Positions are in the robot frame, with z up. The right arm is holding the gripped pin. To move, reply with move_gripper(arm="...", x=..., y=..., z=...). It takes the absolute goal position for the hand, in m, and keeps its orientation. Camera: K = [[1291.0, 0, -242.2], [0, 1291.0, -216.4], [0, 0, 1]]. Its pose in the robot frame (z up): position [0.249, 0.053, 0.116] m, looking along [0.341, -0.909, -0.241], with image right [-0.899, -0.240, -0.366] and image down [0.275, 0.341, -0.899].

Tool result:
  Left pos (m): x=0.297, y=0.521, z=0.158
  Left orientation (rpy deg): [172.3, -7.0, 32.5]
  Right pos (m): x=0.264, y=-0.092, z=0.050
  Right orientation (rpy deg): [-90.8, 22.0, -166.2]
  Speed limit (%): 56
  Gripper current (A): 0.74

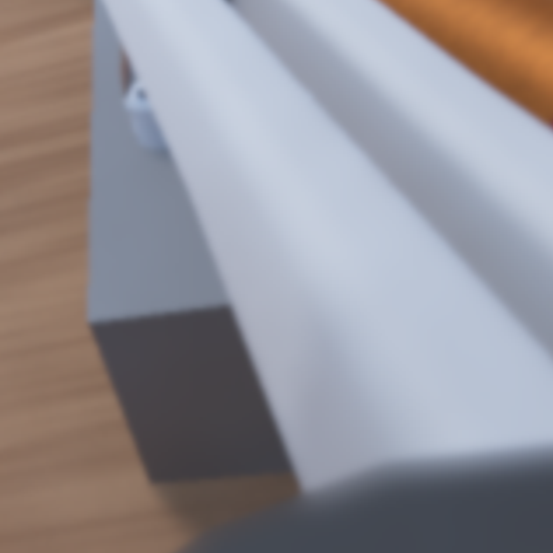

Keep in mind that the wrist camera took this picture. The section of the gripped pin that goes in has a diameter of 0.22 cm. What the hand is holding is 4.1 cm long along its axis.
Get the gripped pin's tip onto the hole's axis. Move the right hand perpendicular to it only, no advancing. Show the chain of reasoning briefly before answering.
Now at x=0.264, y=-0.092, z=0.050
Move by x=-0.003, y=-0.001, z=0.000
x: 0.264 - 0.003 = 0.261
y: -0.092 - 0.001 = -0.093
z: 0.050 + 0.000 = 0.050
Answer: move_gripper(arm="right", x=0.261, y=-0.093, z=0.050)
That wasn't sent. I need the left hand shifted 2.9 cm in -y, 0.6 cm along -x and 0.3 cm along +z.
move_gripper(arm="left", x=0.291, y=0.492, z=0.161)
